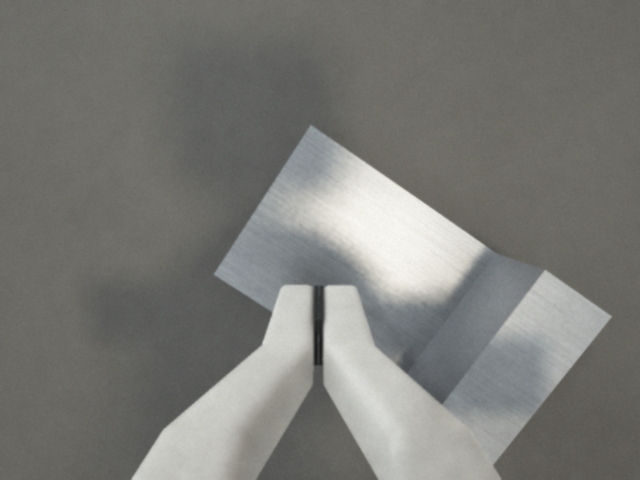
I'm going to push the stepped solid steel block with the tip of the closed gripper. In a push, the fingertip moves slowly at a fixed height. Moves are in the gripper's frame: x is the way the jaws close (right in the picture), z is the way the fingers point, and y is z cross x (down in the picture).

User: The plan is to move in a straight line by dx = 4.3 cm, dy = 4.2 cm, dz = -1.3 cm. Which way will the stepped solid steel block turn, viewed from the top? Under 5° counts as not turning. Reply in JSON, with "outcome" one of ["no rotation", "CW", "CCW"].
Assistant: {"outcome": "CCW"}
